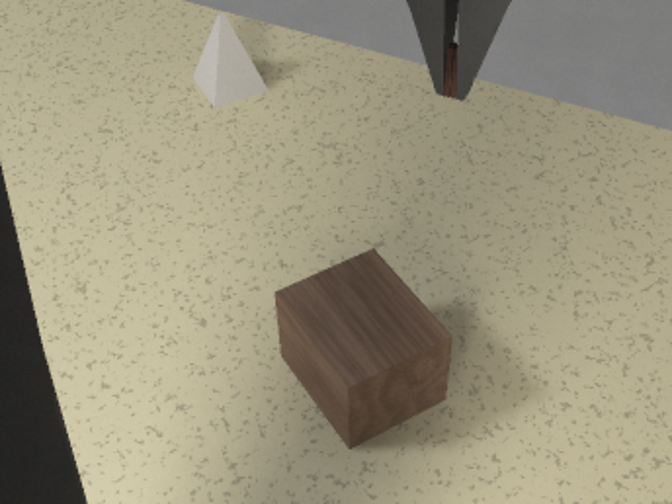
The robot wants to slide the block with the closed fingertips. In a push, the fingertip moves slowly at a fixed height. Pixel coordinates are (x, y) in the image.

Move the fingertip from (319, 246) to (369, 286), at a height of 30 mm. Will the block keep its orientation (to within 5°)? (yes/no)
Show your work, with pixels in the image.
In the image, it goes mostly right.
The center of mass is at (361, 346). Projected to the push's height, it's at (361, 331).
The push's line passes above the center of mass.
Pushing right, above the center of mass, turns it clockwise.
Answer: no
